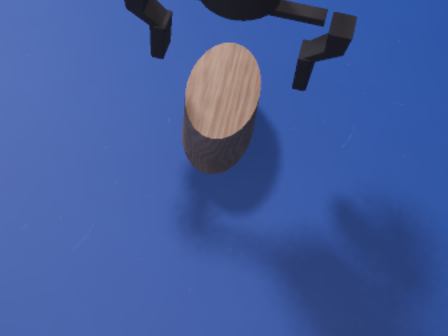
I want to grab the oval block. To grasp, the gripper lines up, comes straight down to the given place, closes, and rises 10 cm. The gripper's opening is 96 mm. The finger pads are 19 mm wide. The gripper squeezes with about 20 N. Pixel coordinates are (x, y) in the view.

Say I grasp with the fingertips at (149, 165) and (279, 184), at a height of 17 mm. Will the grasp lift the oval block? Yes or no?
No
